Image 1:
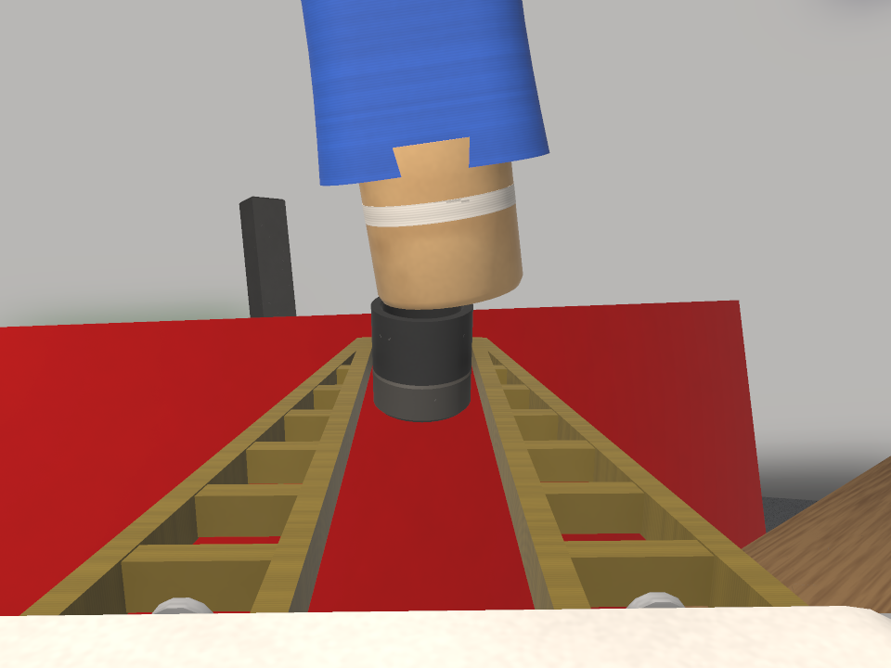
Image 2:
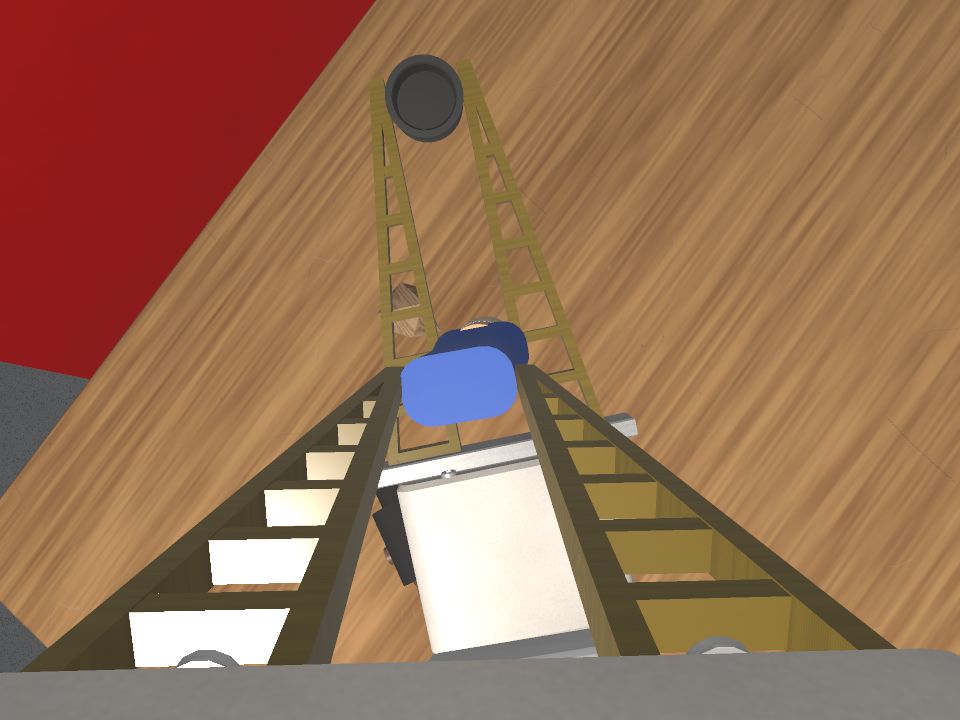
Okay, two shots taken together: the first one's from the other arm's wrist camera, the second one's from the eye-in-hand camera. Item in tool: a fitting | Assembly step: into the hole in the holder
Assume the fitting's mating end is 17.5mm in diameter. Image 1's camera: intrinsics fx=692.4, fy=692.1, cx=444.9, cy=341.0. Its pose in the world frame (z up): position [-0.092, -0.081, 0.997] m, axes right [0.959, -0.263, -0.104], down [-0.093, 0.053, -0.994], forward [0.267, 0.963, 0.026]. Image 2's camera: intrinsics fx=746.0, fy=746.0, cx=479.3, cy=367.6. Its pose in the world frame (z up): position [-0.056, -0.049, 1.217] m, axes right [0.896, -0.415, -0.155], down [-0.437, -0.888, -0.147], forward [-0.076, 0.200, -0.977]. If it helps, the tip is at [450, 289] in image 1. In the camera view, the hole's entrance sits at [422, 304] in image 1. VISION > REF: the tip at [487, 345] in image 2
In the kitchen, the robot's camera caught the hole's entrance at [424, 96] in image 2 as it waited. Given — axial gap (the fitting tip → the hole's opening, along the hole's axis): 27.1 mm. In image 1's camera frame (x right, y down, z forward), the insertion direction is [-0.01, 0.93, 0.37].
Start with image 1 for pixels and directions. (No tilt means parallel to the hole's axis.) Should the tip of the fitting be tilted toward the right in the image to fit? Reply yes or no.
no

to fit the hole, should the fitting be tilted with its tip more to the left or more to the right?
left

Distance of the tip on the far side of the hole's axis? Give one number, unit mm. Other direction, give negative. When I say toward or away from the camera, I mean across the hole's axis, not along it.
-74

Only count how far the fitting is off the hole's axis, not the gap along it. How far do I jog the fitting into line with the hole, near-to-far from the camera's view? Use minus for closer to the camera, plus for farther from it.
+74 mm

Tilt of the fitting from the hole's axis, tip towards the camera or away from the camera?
Towards

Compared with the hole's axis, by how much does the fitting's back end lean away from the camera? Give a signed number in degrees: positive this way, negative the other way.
4
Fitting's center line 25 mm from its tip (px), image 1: [420, 68]
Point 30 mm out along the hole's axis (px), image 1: [422, 173]
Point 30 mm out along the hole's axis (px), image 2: [419, 82]
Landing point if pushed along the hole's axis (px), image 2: [483, 329]
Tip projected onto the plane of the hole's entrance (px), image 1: [447, 481]

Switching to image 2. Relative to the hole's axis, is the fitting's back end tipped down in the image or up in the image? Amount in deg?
Up, 2 deg

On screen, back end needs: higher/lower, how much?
Lower, 2°
